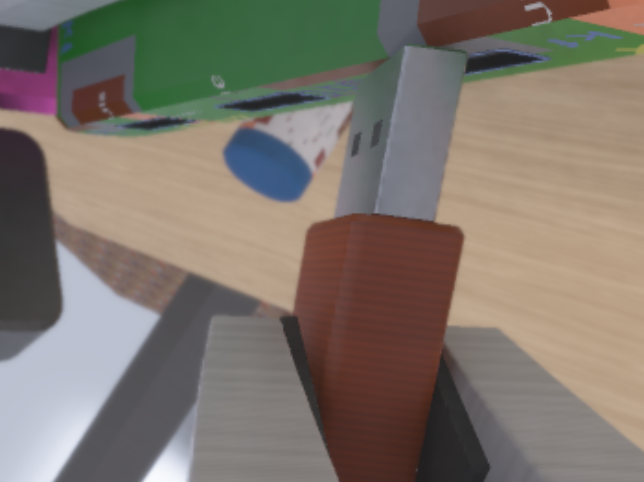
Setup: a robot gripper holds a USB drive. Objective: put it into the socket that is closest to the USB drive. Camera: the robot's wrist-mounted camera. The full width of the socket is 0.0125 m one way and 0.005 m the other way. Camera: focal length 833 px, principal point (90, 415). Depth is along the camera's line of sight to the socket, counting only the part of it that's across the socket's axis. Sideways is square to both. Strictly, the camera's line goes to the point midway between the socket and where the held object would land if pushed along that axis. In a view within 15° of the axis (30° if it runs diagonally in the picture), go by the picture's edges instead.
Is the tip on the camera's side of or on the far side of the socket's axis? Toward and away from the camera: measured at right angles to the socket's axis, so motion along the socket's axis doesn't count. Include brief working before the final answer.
Tip at (408, 66), socket at (455, 67)
Gap along the axis ≈ 0.6 mm
Pushed straight in, it lands at (409, 58)
Its miss has a component of 10.1 px towards the camera
Scale that way ≈ 2.56 px/mm
Offset = 10.1 / 2.56 = 3.9 mm
So: camera's side
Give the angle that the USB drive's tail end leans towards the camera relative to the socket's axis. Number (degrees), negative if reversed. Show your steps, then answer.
If it were straight, the USB drive would be seen about 80° from end-on
It's seen about 76° from end-on
Its tail end leans 80 - 76 = 4° towards the camera, so its tip points away from the camera
So: 4
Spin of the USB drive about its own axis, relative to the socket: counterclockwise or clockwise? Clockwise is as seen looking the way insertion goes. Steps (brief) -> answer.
Across its tip, its midline runs from (379, 63) to (437, 70)
Matched to the socket, that would run from (387, 60) to (429, 73)
So it's rolled about 27° counterclockwise
So: counterclockwise
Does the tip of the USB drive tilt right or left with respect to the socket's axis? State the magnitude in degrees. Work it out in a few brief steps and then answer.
Tip at (408, 66)
30 mm back along its center line: (338, 445)
If it were straight, that would be at (364, 444)
The difference has a component of 25.5 px left
At about 12.49 px/mm, that's 25.5 / 12.49 = 2.0 mm
Its tail end leans asin(2.0 / 30) = 4° that way, so its tip points right
So: 4 degrees right
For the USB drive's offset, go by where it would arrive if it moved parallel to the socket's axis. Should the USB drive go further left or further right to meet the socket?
right
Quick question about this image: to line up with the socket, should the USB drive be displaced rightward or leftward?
It should be displaced rightward.
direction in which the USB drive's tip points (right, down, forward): [0.13, -0.98, -0.17]
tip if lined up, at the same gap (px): (454, 75)
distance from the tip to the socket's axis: 5.2 mm
